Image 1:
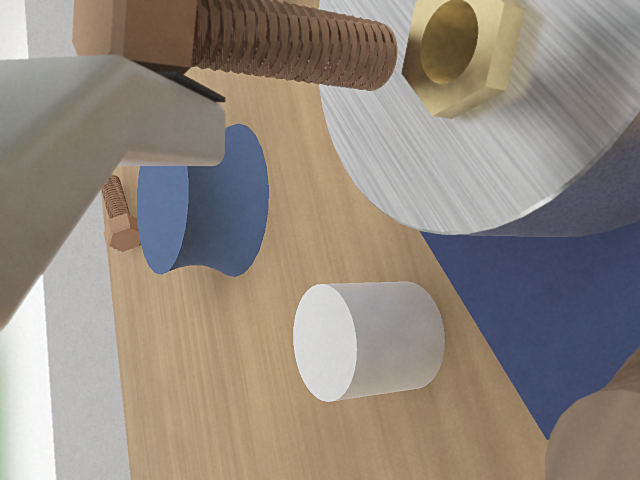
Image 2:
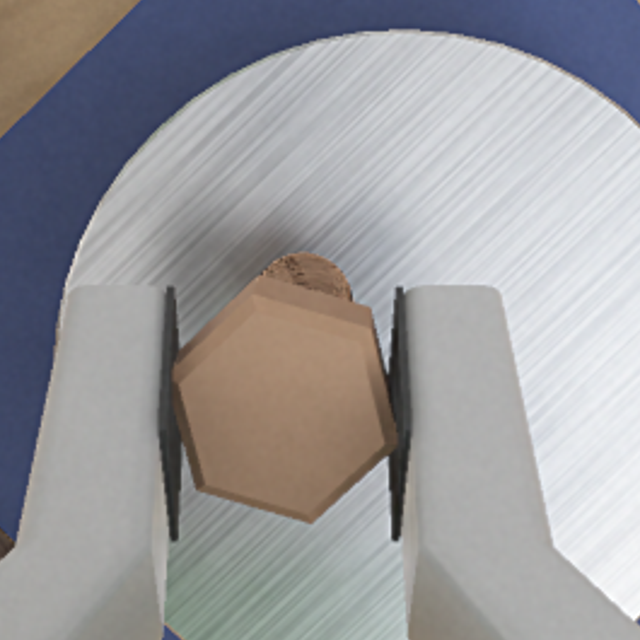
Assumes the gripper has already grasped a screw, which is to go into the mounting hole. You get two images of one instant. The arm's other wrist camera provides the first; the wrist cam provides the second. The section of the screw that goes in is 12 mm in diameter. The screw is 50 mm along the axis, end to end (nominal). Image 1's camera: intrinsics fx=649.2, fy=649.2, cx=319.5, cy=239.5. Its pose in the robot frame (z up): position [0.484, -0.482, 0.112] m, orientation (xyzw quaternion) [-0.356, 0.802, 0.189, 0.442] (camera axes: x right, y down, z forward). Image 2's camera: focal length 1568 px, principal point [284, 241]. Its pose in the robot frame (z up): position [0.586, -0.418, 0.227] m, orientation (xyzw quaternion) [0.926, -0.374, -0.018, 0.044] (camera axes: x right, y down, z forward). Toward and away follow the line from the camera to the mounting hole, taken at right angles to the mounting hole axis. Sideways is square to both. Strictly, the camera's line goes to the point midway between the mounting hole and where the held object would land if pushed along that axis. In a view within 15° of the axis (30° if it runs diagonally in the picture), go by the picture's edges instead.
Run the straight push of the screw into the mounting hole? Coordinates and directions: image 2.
No. Swing the screw's back end 2.9° right and 4.1° up in the image, pivoting on its tip. Move the screw 15.1 mm down in the image. Then guide it straight in.
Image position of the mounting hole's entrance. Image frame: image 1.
[447, 41]
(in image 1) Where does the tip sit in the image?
[376, 57]
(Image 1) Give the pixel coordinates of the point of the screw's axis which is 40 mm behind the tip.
[162, 21]
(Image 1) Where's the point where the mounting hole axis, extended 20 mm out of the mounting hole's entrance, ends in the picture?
[344, 17]
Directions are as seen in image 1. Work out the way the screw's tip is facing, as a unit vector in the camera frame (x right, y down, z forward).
[0.80, -0.04, 0.60]
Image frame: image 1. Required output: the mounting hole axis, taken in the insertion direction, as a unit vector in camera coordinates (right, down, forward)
[0.84, 0.01, 0.54]
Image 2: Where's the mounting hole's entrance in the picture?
[300, 419]
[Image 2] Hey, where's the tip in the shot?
[303, 299]
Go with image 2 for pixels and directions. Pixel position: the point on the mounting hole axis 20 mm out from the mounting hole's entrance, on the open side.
[302, 458]
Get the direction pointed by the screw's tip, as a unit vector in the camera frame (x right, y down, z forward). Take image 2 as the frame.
[0.05, -0.16, 0.99]
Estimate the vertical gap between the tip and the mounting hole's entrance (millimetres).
2.8 mm
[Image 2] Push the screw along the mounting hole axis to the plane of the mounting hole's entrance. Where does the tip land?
[303, 296]
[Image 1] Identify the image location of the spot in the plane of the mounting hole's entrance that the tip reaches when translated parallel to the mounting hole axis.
[388, 59]
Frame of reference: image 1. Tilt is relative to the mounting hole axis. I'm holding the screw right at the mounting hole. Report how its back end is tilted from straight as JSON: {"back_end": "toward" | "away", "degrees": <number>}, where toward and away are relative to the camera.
{"back_end": "toward", "degrees": 4.8}
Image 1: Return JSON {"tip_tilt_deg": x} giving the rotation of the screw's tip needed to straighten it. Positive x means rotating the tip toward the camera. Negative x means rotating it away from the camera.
{"tip_tilt_deg": 4.8}
